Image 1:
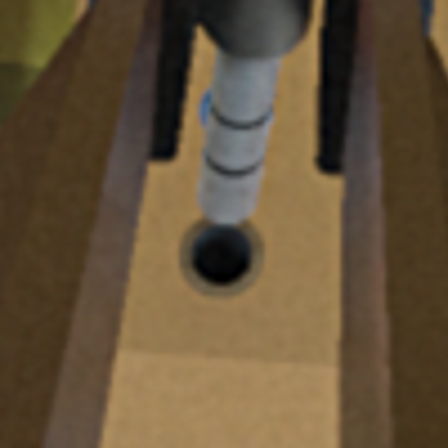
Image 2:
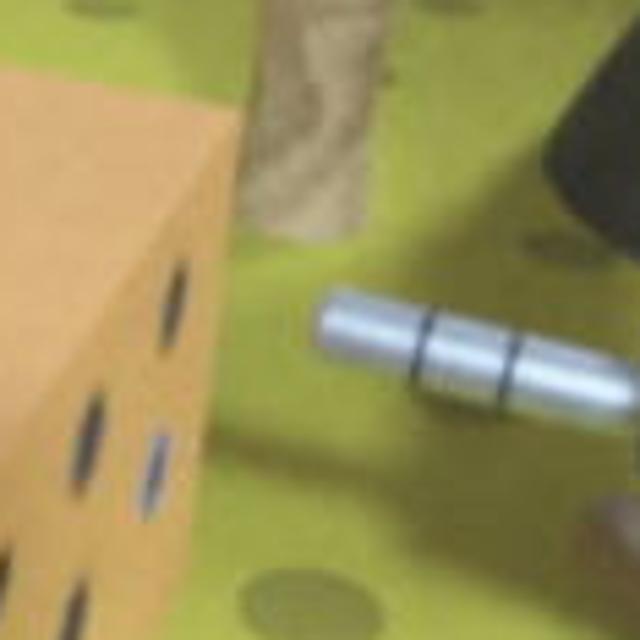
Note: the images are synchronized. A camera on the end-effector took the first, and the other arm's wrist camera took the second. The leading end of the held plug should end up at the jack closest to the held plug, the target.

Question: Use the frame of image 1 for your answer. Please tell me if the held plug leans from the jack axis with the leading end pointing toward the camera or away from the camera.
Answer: Toward
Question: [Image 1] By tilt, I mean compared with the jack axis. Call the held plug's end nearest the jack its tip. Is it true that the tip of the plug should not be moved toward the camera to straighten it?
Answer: Yes
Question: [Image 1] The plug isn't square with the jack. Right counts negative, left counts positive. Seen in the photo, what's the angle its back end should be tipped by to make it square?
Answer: 2°
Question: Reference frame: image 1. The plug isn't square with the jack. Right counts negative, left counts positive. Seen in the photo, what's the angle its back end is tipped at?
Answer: -2°
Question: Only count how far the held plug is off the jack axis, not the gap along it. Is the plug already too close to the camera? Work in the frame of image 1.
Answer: Yes
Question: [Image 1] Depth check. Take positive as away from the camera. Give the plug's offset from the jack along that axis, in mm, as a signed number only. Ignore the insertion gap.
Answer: -1.4
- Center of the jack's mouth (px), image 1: (221, 254)
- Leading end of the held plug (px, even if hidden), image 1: (226, 200)
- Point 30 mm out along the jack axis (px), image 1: (235, 87)
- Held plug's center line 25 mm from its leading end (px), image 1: (249, 45)
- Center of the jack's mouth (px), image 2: (173, 305)
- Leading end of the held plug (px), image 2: (316, 321)
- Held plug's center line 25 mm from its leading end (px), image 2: (602, 395)
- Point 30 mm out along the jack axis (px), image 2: (512, 377)
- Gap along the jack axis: 12.7 mm
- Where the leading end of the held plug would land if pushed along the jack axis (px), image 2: (175, 291)
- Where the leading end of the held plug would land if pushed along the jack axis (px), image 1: (220, 267)
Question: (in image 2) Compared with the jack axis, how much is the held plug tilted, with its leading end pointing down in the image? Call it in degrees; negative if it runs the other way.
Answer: -3
